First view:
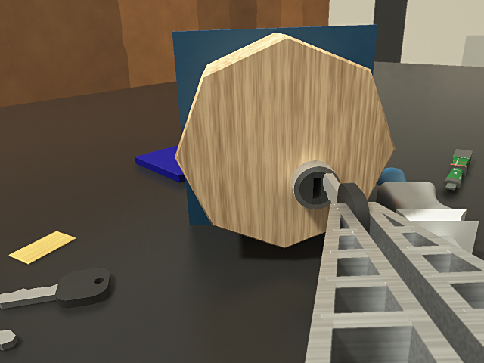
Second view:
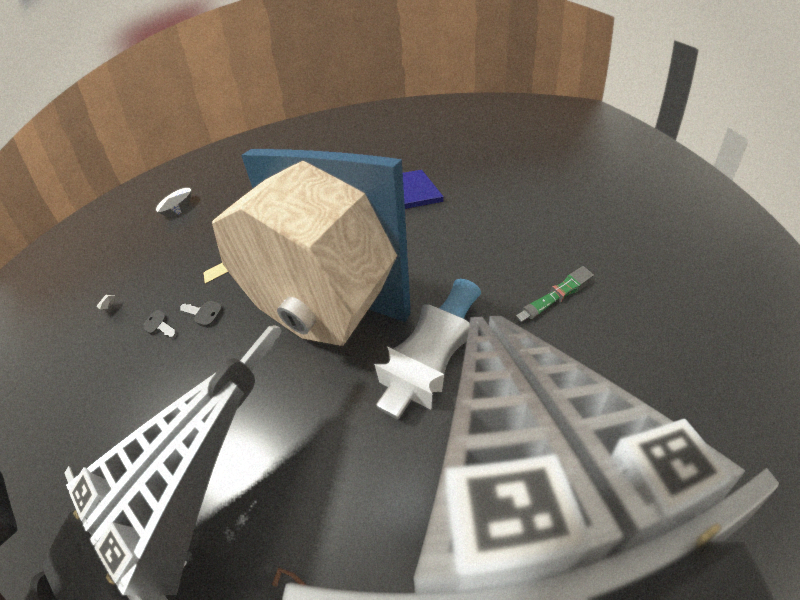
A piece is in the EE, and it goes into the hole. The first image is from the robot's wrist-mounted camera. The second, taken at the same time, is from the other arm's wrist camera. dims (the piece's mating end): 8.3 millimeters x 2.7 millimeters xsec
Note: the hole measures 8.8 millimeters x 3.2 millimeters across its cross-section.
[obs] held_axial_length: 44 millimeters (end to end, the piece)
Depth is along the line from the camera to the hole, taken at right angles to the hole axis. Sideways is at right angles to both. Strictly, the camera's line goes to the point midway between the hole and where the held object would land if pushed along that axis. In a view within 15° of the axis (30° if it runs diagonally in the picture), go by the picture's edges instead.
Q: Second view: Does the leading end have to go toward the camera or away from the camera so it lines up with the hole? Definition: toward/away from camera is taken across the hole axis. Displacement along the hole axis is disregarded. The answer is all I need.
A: Away
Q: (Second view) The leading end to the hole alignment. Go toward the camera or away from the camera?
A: Away
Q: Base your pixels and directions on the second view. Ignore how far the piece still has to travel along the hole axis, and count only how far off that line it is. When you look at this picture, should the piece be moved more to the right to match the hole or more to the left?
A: right
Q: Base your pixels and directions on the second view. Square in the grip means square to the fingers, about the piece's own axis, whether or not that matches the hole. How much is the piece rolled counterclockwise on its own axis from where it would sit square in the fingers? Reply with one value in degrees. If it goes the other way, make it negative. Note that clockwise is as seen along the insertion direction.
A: 0
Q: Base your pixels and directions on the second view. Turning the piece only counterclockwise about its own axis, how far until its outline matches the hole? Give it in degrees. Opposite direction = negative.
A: -2
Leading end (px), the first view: (326, 181)
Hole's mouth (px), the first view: (317, 188)
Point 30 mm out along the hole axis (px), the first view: (335, 223)
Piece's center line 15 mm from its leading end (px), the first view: (336, 196)
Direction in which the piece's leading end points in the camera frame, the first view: [-0.02, -0.35, 0.94]
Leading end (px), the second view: (278, 328)
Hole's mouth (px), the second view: (292, 321)
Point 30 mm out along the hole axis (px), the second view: (254, 370)
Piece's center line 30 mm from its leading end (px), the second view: (236, 379)
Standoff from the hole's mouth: 9 mm
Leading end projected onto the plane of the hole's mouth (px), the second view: (290, 313)
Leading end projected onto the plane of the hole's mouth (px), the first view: (321, 173)
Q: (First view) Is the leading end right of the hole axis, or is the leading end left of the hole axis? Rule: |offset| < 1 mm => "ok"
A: Right
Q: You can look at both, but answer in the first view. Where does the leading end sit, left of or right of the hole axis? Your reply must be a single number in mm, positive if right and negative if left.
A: +4
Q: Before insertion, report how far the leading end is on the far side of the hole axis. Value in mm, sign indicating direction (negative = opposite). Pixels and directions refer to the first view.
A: -5
